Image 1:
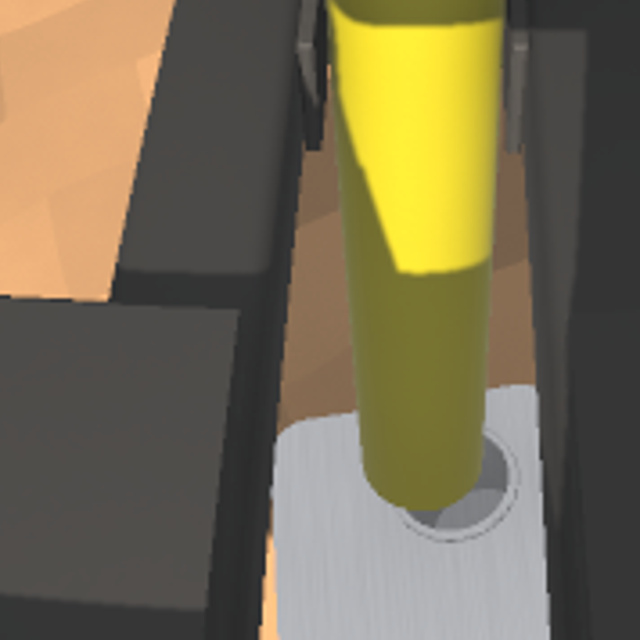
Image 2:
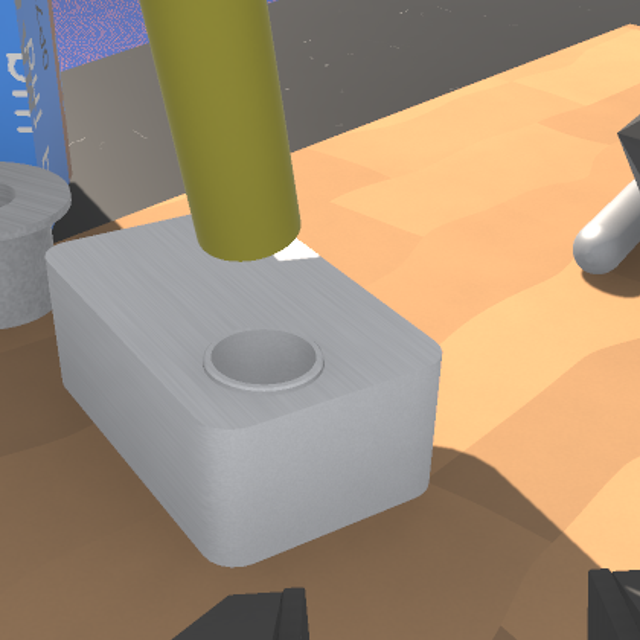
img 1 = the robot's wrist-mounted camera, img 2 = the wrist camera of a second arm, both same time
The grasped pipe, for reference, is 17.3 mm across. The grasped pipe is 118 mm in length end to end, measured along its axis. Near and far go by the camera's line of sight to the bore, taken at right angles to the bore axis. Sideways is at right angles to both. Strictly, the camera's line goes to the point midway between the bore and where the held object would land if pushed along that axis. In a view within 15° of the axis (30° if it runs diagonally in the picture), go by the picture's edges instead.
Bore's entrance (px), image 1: (452, 478)
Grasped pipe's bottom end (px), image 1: (422, 459)
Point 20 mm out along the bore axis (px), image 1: (425, 427)
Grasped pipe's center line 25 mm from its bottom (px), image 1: (420, 363)
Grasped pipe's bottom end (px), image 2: (248, 228)
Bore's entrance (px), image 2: (263, 355)
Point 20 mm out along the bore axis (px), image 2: (262, 250)
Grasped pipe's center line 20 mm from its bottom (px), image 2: (227, 120)
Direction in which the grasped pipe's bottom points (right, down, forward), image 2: [0.07, 0.67, 0.74]
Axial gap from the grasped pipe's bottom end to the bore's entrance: 21.3 mm
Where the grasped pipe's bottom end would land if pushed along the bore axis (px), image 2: (251, 340)
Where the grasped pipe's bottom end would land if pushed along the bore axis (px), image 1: (452, 511)

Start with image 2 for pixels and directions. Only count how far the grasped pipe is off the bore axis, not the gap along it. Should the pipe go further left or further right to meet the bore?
right

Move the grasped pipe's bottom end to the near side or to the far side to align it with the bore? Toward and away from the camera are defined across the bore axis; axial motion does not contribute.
Near side

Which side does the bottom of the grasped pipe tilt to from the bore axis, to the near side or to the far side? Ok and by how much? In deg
11° to the far side

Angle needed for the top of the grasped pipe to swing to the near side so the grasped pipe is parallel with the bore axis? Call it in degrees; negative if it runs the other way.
-11

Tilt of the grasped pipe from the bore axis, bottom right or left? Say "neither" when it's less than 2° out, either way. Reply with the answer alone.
Right

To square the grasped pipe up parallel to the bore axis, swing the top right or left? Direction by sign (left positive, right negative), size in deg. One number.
-8

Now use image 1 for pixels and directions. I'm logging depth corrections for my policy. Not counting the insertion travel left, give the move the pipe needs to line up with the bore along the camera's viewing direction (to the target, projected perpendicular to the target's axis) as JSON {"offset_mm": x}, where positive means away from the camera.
{"offset_mm": 5.1}

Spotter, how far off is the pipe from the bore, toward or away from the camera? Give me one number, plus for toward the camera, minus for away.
+5.1 mm

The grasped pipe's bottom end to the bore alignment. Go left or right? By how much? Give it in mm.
2.6 mm right
